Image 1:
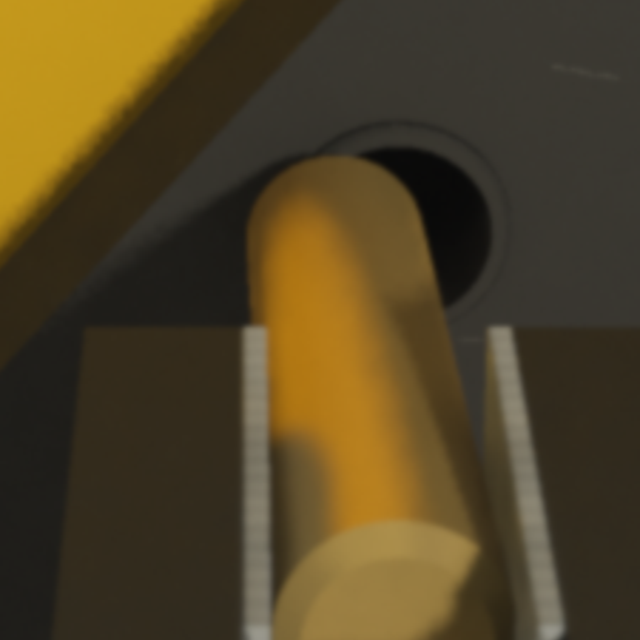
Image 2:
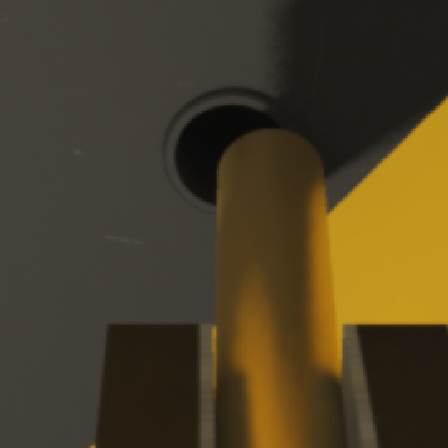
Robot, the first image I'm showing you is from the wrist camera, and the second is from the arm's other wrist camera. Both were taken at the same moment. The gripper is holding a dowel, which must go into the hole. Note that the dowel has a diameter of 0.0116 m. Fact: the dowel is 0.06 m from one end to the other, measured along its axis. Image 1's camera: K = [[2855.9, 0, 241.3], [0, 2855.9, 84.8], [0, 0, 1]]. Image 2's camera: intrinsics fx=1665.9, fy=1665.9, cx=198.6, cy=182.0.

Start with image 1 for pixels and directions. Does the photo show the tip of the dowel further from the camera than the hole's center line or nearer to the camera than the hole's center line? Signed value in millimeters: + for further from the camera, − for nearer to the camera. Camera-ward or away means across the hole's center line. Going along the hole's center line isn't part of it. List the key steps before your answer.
Image 1: tip at (333, 233), hole at (396, 235)
Image 2: tip at (270, 168), hole at (232, 157)
Let g be the gap along the axis, d the offset away from image 1's camera, and s the offset to the right in image 1
s ≈ -4.1 mm
In image 1 it looks -0.7 mm out along the axis: 0.4 g + 0.91 d + 0.02 s = -0.7
In image 2 it looks 1.4 mm out along the axis: 0.43 g - 0.9 d + 0.08 s = 1.4
Solving: g = 1.4 mm, d = -1.3 mm
Answer: -1.3
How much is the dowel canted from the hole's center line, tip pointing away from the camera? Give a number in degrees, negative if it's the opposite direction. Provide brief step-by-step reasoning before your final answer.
If it were straight, the dowel would be seen about 24° from end-on
It's seen about 19° from end-on
Its back end leans 24 - 19 = 5° nearer to the camera, so its tip points further from the camera
Answer: +5
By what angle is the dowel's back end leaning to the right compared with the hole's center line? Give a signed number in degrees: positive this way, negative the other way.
+1
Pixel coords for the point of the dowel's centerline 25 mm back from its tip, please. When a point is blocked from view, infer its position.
(355, 371)
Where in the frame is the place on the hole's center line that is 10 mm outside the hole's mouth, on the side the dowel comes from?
(405, 298)
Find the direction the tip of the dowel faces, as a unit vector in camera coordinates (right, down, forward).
[-0.02, -0.27, 0.96]
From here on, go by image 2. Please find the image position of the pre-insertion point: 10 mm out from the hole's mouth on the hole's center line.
(233, 197)
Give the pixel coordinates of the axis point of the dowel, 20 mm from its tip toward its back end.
(274, 270)
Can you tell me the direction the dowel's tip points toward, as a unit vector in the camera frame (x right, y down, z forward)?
[0.02, -0.52, 0.85]
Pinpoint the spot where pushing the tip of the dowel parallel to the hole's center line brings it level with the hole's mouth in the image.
(270, 163)
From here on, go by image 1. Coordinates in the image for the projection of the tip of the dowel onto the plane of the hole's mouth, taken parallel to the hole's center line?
(333, 225)
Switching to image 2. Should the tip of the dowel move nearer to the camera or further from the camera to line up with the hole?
nearer
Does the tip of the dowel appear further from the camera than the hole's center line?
yes
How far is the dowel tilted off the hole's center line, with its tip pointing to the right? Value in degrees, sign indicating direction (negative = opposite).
+1
